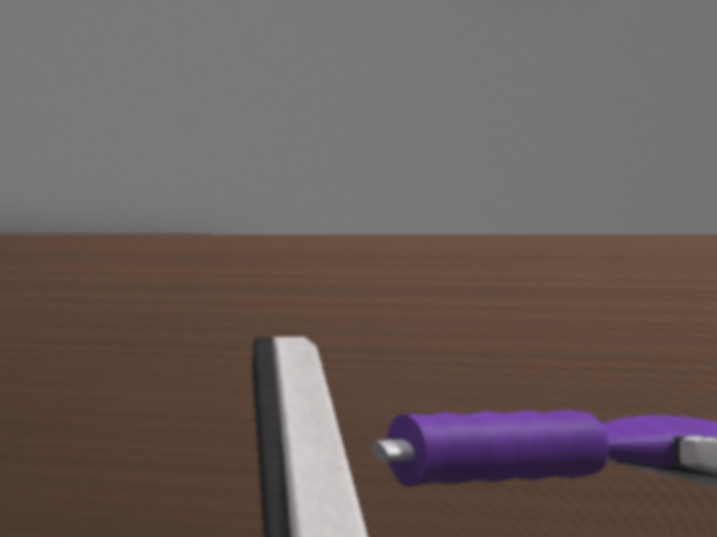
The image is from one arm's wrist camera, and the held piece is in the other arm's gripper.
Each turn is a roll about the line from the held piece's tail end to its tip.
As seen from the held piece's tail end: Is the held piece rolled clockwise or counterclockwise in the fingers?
counterclockwise

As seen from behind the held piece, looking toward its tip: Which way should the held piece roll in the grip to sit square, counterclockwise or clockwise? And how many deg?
clockwise, 21.9 deg

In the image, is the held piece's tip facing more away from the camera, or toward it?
toward
